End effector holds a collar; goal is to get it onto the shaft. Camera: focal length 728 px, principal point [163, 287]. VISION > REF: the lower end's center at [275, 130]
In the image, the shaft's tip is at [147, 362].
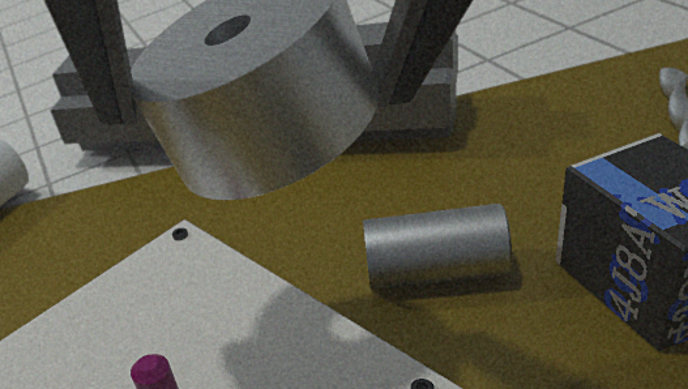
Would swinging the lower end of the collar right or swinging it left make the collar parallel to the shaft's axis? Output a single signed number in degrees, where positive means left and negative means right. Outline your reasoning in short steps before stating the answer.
Lower end at [275, 130]
10 mm back along its center line: [251, 81]
If it were straight, that would be at [265, 77]
The difference has a component of 13.8 px left
At about 6.22 px/mm, that's 13.8 / 6.22 = 2.2 mm
Its top leans asin(2.2 / 10) = 13° that way, so its lower end points right
=> 13

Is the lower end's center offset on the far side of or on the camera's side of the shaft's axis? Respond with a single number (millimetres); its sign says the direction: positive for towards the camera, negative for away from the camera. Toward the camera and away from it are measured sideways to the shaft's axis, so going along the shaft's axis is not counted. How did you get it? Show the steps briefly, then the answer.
Lower end at [275, 130], shaft at [147, 362]
Gap along the axis ≈ 19.5 mm
Pushed straight on, it lands at [291, 219]
Its miss has a component of 98.5 px away from the camera
Scale that way ≈ 3.71 px/mm
Offset = 98.5 / 3.71 = 26.5 mm
=> -26.5

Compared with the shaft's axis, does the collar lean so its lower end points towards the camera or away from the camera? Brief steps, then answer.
If it were straight, the collar would be seen about 60° from end-on
It's seen about 62° from end-on
Its top leans 62 - 60 = 2° away from the camera, so its lower end points towards the camera
=> Towards

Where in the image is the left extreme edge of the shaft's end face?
[136, 365]

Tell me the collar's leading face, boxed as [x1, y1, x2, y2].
[182, 66, 379, 201]

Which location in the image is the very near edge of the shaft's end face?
[148, 370]

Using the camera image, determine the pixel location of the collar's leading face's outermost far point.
[255, 89]

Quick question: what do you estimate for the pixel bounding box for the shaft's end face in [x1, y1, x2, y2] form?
[136, 354, 157, 371]

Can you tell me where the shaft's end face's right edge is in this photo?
[157, 359]

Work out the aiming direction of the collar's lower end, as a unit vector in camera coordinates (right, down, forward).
[0.47, 0.68, 0.57]

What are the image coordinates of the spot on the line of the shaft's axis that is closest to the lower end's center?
[111, 274]
